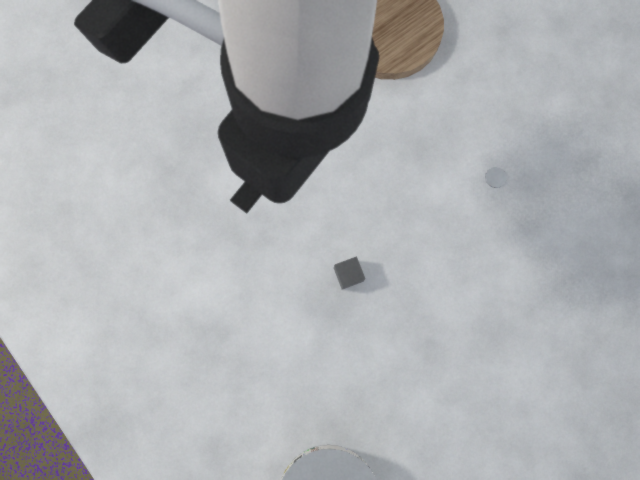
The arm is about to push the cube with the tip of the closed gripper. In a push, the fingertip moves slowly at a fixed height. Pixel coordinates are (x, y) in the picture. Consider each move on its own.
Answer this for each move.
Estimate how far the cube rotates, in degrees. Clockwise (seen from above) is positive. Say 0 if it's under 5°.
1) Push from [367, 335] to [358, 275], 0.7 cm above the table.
-32
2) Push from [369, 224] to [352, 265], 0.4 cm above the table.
0
